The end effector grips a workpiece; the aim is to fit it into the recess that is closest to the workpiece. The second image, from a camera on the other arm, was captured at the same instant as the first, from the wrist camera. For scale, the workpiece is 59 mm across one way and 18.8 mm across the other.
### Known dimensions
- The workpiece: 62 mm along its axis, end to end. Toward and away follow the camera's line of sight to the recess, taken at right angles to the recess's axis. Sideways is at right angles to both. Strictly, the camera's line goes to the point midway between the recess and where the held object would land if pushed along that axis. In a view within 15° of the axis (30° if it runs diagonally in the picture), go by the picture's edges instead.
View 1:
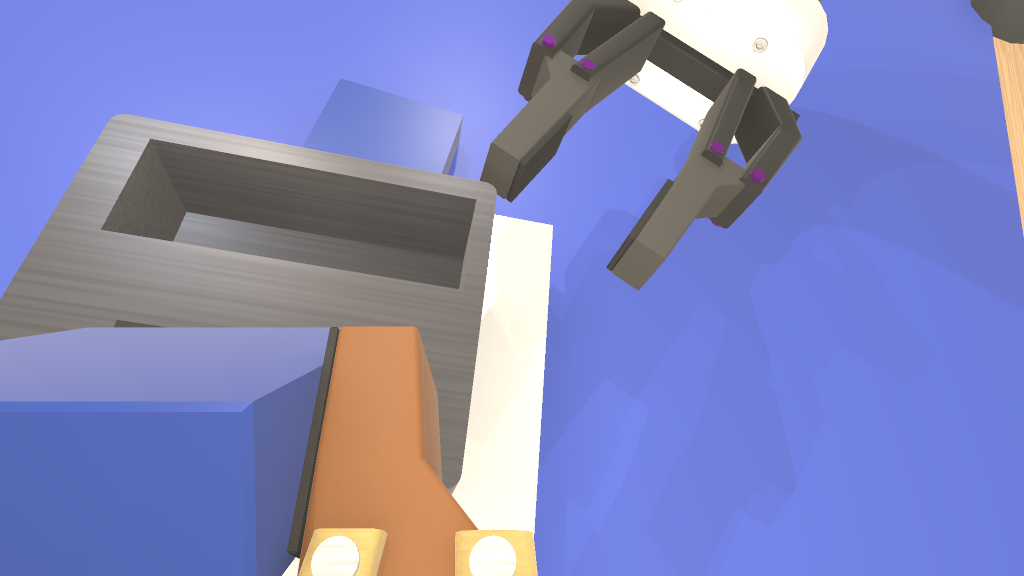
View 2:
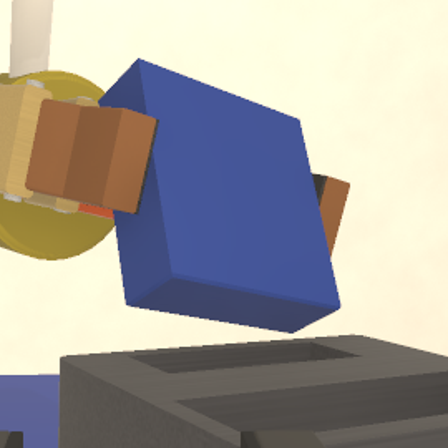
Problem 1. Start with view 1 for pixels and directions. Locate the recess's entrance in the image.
x=247, y=385

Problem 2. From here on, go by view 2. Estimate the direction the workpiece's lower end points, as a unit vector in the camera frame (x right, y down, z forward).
[0.12, 0.94, -0.31]

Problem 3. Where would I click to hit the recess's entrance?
x=247, y=356

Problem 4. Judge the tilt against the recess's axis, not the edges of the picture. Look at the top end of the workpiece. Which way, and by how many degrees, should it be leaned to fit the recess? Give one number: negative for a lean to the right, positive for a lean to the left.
-13°

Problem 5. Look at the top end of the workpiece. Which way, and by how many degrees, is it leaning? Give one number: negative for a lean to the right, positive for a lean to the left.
+13°

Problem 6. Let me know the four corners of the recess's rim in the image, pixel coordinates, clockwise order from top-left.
x=127, y=356, x=311, y=342, x=362, y=356, x=169, y=373

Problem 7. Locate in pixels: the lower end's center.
x=238, y=308

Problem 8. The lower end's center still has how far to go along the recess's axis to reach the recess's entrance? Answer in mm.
12 mm

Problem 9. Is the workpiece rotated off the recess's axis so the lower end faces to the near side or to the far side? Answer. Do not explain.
near side

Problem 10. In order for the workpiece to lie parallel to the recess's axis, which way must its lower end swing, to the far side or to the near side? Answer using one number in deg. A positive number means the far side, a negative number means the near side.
31

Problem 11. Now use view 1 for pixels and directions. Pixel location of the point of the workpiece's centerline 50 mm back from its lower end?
x=29, y=463

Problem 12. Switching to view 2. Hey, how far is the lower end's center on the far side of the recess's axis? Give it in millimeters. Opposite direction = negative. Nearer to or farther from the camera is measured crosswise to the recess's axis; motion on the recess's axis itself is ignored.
0

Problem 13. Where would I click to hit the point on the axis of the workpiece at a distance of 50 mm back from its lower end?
x=209, y=144

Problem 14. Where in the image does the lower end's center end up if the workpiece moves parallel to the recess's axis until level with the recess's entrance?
x=235, y=355

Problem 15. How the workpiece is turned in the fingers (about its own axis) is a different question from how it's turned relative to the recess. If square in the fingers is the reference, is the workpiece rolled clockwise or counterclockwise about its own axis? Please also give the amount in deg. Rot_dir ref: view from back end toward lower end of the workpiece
0°

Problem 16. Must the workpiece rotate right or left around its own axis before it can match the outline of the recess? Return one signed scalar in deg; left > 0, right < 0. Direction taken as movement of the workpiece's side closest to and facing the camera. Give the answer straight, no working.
8

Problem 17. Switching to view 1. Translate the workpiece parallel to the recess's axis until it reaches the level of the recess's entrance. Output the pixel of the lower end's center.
x=256, y=395

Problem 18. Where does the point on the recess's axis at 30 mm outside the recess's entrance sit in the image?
x=211, y=325

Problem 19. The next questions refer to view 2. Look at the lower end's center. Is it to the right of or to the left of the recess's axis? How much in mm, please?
left, 3 mm

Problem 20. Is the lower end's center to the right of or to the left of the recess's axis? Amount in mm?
left, 3 mm

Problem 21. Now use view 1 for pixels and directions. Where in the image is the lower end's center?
x=243, y=375

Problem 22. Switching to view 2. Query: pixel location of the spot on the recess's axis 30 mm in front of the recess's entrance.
x=256, y=240

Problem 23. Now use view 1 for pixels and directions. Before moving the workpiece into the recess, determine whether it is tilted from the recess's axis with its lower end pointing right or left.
right

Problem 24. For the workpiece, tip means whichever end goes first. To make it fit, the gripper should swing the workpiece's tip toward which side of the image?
Left

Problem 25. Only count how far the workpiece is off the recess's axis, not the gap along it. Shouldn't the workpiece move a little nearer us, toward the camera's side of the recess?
No

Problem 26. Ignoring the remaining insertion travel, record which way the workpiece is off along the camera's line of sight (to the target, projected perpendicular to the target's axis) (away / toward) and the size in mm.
Toward, 3 mm
